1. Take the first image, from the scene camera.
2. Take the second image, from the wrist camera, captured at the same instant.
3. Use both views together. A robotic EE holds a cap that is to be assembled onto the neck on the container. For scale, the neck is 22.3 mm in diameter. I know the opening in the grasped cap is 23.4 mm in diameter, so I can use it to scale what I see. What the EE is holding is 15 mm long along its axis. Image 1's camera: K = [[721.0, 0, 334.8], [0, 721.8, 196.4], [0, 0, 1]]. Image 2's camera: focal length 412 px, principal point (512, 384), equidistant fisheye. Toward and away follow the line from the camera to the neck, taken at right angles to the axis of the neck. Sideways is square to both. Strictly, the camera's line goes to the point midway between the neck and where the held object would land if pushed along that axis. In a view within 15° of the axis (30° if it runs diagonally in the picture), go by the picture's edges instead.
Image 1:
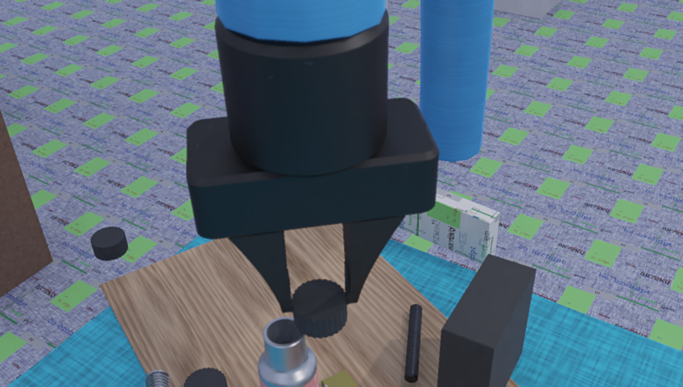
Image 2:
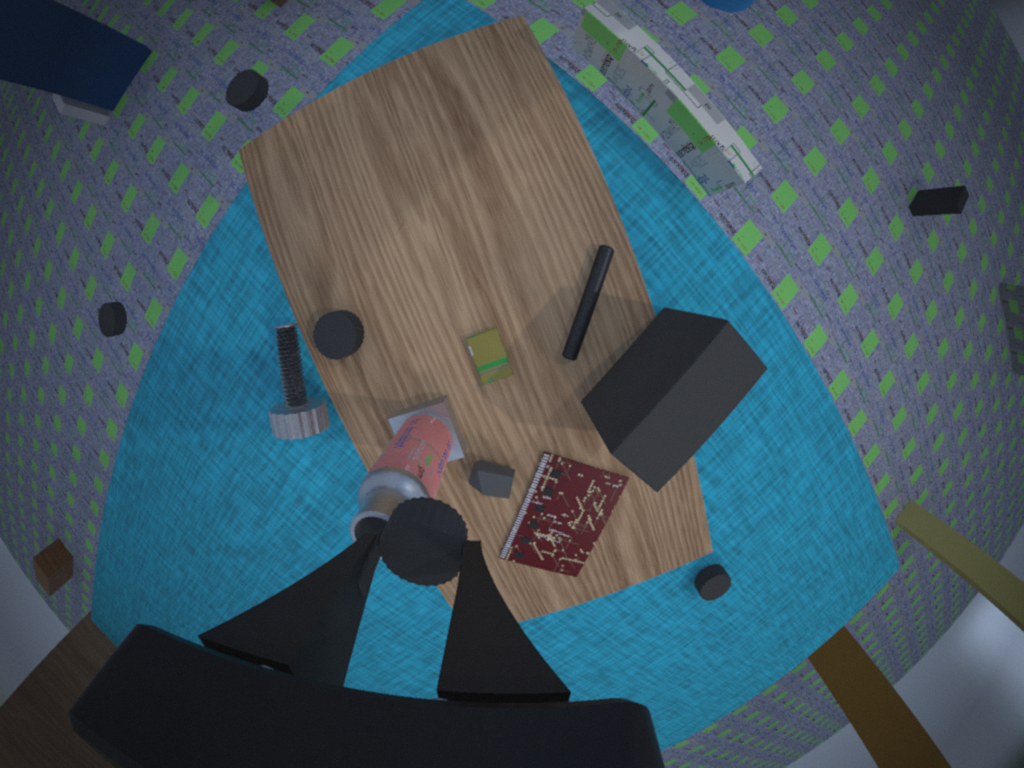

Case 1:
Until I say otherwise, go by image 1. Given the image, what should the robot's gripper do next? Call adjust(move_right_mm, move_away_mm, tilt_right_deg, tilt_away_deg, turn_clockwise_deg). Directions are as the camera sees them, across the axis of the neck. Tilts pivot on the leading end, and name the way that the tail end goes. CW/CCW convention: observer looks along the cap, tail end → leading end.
adjust(-20.2, -6.7, 1, 3, 0)
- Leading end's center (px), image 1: (320, 317)
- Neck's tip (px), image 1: (283, 331)
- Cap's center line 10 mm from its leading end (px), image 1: (319, 304)
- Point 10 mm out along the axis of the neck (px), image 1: (282, 317)
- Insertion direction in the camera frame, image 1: [0.03, 0.81, 0.59]
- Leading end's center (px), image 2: (428, 530)
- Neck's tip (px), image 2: (376, 536)
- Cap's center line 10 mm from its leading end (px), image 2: (422, 547)
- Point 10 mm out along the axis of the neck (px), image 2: (369, 552)
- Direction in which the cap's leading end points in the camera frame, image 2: [0.01, -0.29, 0.96]
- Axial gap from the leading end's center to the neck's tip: 0.9 mm
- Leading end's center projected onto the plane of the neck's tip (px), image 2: (428, 528)
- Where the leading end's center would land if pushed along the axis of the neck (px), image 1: (320, 318)
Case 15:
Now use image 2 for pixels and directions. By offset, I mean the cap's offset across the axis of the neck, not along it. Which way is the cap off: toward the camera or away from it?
Toward the camera, 13.3 mm.
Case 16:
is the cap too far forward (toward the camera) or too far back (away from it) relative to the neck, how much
too far forward, 13.3 mm
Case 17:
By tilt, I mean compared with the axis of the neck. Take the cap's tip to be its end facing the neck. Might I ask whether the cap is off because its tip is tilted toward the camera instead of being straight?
Yes
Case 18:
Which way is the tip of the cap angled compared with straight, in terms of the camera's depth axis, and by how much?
Toward the camera, 3°
